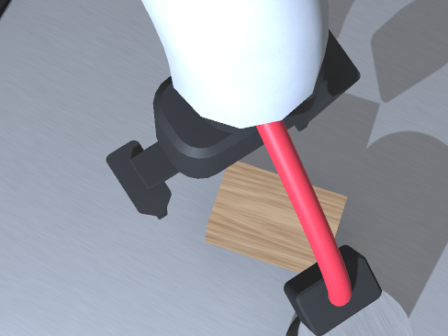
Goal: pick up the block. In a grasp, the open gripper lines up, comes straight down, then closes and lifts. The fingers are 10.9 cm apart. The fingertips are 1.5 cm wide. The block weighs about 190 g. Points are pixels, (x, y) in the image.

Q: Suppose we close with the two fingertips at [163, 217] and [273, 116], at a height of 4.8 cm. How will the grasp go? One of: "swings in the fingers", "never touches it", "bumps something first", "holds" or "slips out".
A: slips out
